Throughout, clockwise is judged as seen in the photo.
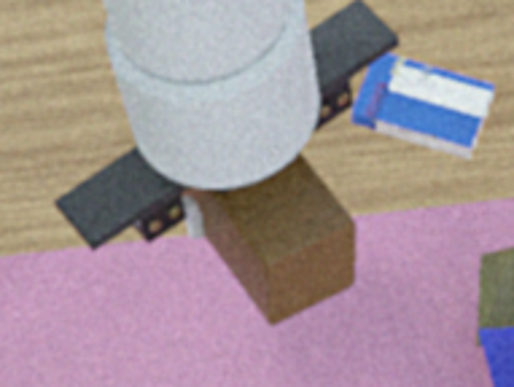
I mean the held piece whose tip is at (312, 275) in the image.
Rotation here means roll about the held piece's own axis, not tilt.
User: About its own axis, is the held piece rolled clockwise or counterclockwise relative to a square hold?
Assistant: clockwise
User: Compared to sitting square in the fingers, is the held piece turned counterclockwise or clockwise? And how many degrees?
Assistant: 7° clockwise
